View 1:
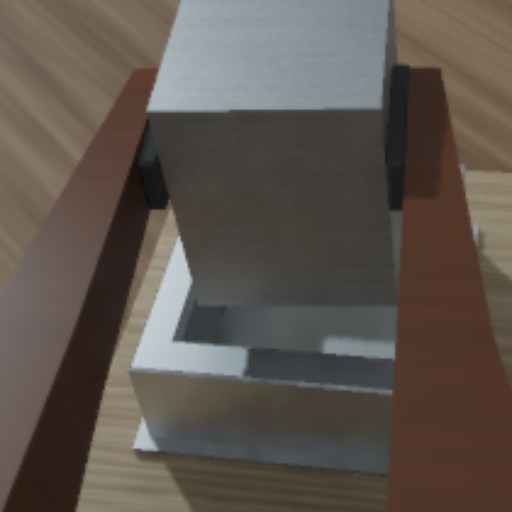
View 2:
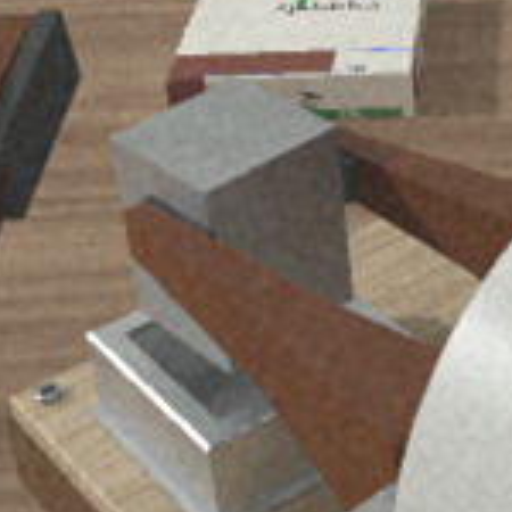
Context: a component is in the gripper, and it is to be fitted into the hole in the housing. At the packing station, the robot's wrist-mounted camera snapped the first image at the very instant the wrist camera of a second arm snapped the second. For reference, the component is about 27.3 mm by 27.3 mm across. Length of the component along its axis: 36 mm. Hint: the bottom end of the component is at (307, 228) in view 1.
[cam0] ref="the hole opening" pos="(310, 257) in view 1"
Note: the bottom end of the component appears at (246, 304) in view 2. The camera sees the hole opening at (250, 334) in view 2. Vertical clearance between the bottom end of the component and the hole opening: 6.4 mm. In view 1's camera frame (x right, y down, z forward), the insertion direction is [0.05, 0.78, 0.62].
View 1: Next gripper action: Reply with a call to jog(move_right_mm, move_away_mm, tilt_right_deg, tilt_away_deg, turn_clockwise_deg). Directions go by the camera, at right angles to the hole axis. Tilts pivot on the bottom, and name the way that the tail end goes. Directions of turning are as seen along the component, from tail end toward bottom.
jog(-0.2, 0.0, 1, 0, 5)
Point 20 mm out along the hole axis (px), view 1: (297, 162)
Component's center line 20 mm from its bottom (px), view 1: (292, 128)
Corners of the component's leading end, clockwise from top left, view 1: (229, 161), (404, 159), (398, 305), (198, 305)
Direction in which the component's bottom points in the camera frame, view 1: [0.06, 0.78, 0.62]
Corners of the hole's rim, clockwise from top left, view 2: (130, 333), (275, 263), (370, 335), (220, 415)
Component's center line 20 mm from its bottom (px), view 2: (233, 210)
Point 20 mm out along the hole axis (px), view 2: (238, 241)
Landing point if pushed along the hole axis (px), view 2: (250, 333)
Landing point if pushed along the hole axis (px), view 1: (311, 256)
